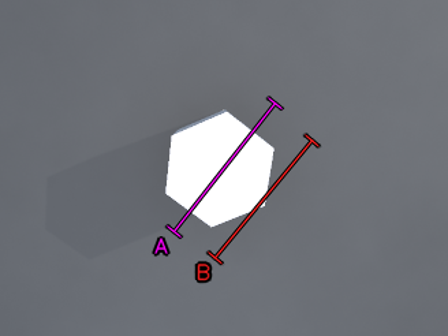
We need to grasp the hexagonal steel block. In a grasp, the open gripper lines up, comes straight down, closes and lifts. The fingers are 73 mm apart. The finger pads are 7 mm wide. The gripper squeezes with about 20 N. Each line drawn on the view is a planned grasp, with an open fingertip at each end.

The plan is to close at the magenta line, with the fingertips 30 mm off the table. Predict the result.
It's held firmly, and lifts cleanly.
